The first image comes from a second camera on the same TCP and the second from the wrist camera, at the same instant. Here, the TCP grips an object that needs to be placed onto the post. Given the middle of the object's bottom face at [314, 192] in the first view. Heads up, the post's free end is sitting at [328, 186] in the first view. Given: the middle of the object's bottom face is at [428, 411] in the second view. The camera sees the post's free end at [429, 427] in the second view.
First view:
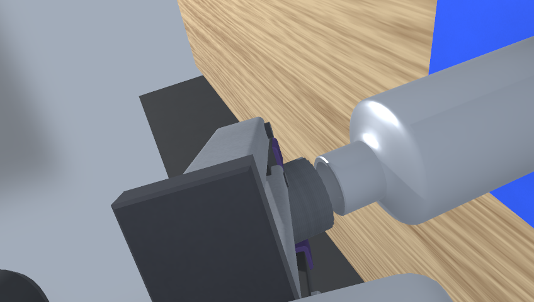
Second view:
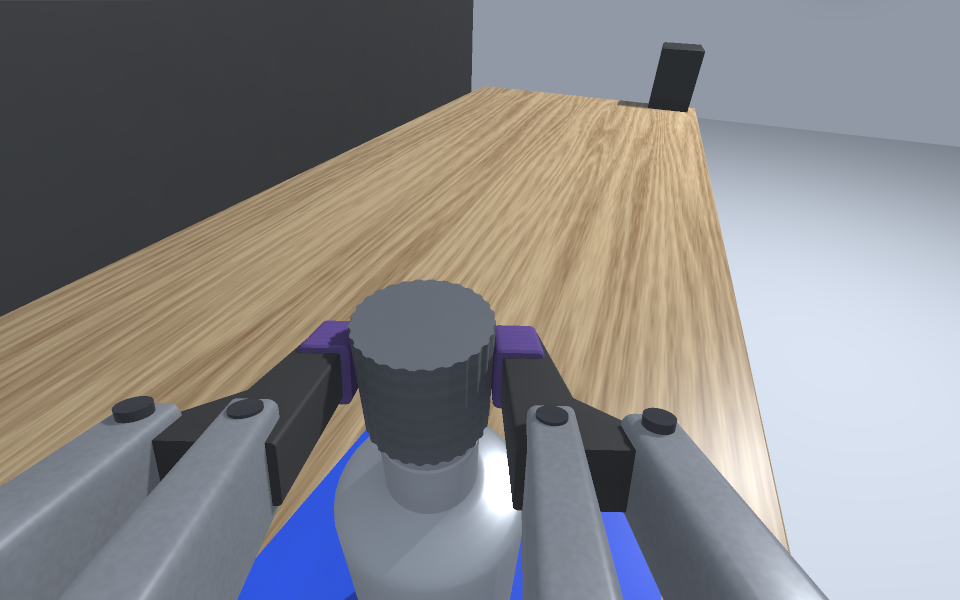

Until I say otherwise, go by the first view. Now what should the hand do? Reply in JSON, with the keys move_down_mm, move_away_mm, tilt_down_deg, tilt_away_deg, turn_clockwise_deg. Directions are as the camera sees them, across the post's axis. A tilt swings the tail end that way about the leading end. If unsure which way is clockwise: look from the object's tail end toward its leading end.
{"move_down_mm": -0.2, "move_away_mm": 0.0, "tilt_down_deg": 0, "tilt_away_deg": 0, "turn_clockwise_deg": 0}
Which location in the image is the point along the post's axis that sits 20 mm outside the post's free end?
[281, 206]
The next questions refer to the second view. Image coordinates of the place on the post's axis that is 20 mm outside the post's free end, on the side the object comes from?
[426, 368]
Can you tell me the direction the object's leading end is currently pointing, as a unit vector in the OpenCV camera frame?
[-0.04, 0.81, 0.58]
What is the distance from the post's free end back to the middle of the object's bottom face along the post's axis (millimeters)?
6.1 mm
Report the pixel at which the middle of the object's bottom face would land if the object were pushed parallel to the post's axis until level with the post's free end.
[428, 427]
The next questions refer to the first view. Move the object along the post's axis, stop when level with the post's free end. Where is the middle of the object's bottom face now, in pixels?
[328, 186]
